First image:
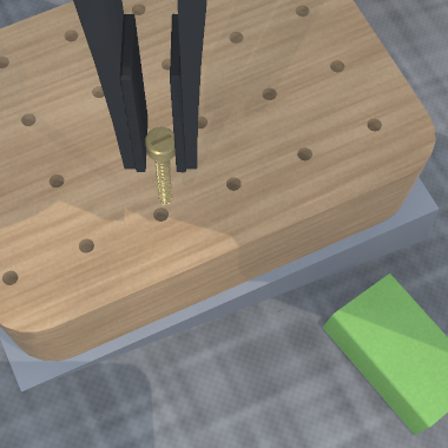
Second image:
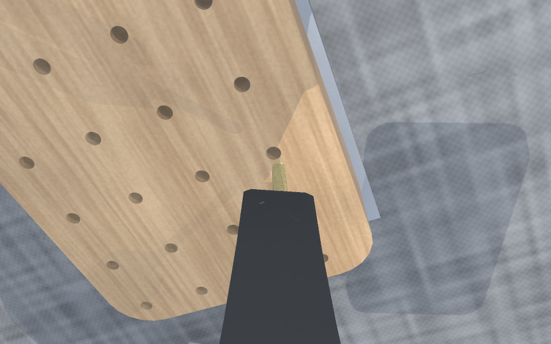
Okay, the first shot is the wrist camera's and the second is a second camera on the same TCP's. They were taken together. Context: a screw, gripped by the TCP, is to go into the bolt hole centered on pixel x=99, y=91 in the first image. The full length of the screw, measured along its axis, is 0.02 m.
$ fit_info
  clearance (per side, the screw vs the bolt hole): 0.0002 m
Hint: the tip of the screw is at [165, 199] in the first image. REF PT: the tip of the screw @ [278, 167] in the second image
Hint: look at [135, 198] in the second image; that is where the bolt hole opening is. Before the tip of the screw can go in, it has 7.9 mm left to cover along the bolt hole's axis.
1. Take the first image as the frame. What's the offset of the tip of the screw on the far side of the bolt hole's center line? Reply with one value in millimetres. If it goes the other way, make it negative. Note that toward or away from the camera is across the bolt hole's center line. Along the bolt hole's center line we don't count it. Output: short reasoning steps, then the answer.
The first image: tip at [165, 199], bolt hole at [99, 91]
The second image: tip at [278, 167], bolt hole at [135, 198]
Let g be the gap along the axis, d the offset away from the first image's camera, and s the offset to the right in the first image
s ≈ 10.3 mm
In the first image it looks -22.5 mm out along the axis: 0.66 g + 0.75 d - 0.04 s = -22.5
In the second image it looks 25.0 mm across the axis (right is positive): -0.84 d - 0.54 s = 25.0
Solving: g = 7.9 mm, d = -36.4 mm
Final answer: -36.4
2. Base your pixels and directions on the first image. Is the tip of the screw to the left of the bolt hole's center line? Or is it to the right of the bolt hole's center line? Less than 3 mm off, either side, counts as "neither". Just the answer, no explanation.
right
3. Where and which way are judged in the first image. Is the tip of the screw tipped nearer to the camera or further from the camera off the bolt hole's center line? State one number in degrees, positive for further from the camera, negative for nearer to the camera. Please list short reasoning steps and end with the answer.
If it were straight, the screw would be seen about 32° from end-on
It's seen about 30° from end-on
Its rear end leans 32 - 30 = 2° nearer to the camera, so its tip points further from the camera
Final answer: 2
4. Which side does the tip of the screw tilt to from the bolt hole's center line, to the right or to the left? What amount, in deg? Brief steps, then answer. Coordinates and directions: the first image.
Tip at [165, 199]
20 mm back along its center line: [161, 140]
If it were straight, that would be at [158, 138]
The difference has a component of 2.1 px to the right
At about 5.52 px/mm, that's 2.1 / 5.52 = 0.4 mm
Its rear end leans asin(0.4 / 20) = 1° that way, so its tip points to the left
Final answer: left, 1 degree
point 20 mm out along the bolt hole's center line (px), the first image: [83, 22]
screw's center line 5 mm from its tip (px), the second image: [279, 181]
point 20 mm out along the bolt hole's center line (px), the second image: [111, 257]
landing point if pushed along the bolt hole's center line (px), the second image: [278, 148]
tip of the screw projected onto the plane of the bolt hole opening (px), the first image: [167, 218]
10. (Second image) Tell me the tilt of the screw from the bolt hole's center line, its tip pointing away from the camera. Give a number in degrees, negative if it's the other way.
2
